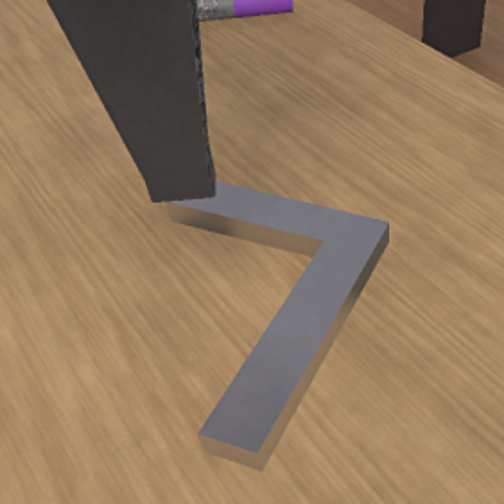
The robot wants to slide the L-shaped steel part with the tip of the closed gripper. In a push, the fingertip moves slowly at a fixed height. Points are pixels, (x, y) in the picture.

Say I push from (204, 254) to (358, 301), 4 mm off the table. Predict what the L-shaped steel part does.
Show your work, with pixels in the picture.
In the picture, it goes mostly right.
The center of mass is at (286, 277).
The push's line passes through the center of mass.
Pushing right, through the center of mass, slides it with almost no turn.
Answer: It slides along with almost no turn.
